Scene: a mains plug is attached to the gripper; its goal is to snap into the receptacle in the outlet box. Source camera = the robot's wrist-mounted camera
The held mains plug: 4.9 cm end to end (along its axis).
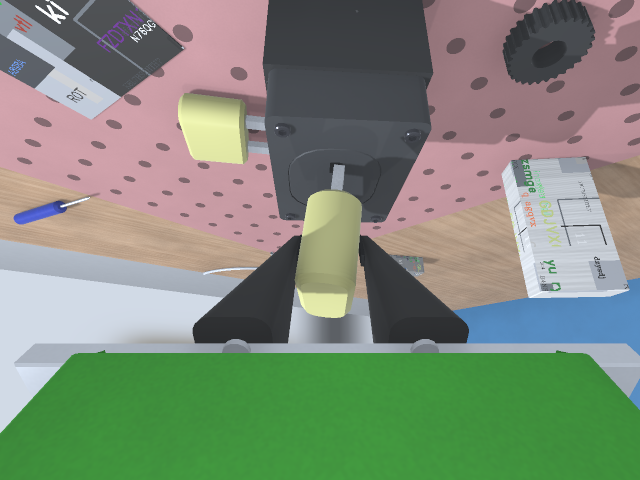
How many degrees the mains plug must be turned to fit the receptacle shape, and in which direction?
4° clockwise
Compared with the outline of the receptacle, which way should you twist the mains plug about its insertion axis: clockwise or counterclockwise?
Twist it clockwise.
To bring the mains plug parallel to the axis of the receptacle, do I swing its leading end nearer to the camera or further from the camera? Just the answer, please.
nearer
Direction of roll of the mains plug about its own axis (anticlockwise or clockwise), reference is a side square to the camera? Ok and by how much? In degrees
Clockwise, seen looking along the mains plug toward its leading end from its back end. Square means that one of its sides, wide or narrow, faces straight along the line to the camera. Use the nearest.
anticlockwise, 3 degrees
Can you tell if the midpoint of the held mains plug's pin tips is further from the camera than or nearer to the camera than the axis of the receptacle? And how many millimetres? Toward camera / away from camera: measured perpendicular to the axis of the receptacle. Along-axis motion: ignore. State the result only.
0 mm
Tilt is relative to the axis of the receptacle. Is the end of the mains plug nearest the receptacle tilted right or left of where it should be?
right
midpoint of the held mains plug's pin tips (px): [338, 186]
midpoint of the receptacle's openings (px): [333, 183]
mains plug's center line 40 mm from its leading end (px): [327, 279]
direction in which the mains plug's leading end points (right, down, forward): [0.11, -0.89, 0.44]
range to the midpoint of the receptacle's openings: 14.1 cm
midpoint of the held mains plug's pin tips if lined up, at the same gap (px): [333, 186]
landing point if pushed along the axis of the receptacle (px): [338, 183]
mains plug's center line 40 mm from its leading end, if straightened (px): [339, 282]
